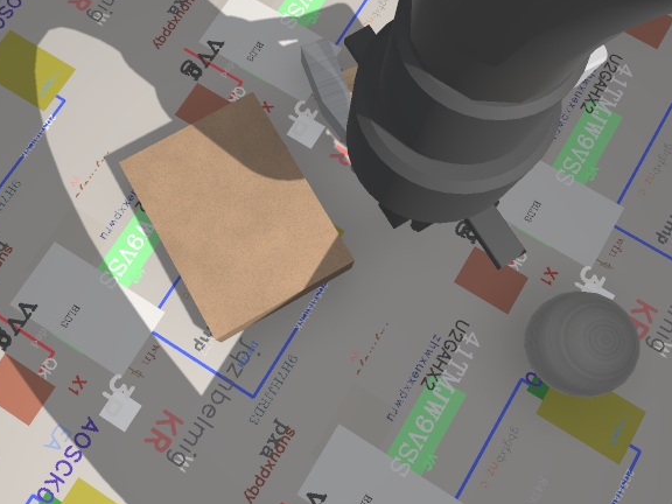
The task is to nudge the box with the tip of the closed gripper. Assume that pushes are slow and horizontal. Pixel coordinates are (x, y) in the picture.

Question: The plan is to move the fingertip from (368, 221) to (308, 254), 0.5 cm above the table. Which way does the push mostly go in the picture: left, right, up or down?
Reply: left

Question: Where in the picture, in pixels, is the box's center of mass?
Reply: (237, 216)

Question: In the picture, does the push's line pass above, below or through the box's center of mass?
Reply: Below it

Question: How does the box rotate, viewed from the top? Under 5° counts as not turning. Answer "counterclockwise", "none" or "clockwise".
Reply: clockwise
